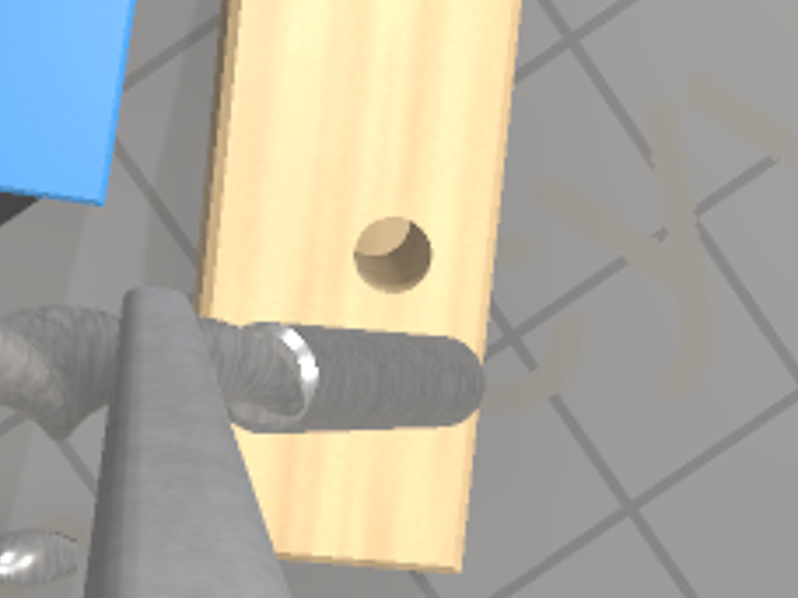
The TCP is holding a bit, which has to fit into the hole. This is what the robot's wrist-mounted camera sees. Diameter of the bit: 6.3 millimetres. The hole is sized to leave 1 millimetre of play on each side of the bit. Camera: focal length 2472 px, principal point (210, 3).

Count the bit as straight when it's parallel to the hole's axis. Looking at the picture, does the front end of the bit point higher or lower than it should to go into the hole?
lower

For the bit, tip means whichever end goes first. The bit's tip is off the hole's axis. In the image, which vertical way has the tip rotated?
Down

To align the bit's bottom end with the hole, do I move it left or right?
right

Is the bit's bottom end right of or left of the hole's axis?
left

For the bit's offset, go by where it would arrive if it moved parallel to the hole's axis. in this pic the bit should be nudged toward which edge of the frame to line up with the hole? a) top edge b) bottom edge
b

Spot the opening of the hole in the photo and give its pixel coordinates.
(392, 255)

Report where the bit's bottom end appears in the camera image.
(443, 381)

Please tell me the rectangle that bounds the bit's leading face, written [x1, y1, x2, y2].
[409, 345, 478, 417]

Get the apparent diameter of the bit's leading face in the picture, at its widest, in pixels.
73 px

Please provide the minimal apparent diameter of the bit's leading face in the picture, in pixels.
69 px

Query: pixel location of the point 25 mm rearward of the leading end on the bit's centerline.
(329, 379)

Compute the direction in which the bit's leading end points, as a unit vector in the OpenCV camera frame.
[0.36, 0.15, 0.92]
